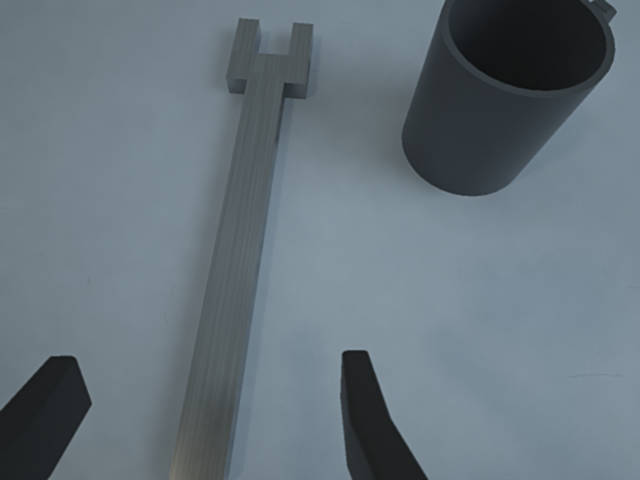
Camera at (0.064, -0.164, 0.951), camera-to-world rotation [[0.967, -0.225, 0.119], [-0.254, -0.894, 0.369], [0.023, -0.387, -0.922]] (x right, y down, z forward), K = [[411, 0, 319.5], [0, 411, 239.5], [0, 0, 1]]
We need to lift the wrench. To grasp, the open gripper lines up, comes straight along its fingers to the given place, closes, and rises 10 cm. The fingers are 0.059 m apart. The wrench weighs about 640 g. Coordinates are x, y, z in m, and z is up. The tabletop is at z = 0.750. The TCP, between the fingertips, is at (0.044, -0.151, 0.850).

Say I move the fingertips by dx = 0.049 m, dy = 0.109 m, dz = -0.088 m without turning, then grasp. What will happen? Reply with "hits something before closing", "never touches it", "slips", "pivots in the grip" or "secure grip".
hits something before closing
